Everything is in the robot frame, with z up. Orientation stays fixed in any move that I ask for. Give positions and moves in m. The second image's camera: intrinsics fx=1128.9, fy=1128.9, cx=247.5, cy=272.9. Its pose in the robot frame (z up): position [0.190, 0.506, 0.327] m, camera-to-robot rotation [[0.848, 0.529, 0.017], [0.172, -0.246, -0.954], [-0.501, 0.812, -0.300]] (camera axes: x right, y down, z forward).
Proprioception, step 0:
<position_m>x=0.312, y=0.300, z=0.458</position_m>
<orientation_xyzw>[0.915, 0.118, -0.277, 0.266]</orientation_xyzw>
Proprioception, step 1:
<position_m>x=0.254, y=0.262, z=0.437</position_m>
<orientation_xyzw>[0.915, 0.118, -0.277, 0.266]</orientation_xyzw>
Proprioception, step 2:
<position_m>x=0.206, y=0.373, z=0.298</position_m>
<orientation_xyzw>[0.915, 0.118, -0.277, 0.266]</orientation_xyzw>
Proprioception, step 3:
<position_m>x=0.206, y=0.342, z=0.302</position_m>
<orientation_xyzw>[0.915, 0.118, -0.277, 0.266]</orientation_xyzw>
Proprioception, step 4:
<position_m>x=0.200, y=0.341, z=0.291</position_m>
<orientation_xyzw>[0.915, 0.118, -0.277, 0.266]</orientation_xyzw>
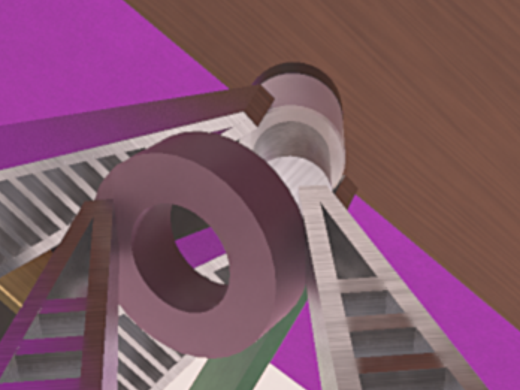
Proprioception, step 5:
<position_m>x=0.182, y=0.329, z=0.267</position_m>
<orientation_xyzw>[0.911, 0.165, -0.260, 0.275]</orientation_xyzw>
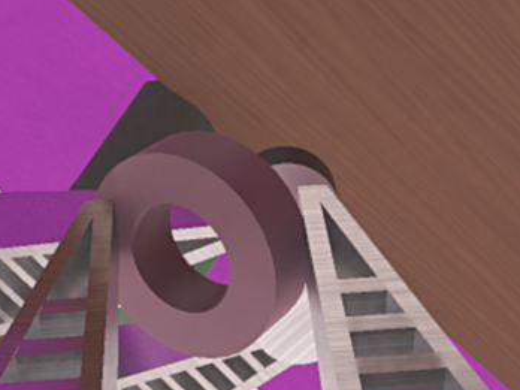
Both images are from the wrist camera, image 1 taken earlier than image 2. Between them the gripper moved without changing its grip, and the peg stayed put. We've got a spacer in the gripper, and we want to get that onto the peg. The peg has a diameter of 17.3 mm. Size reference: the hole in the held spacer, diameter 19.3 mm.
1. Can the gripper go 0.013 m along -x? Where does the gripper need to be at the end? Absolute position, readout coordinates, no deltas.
x=0.169, y=0.329, z=0.267
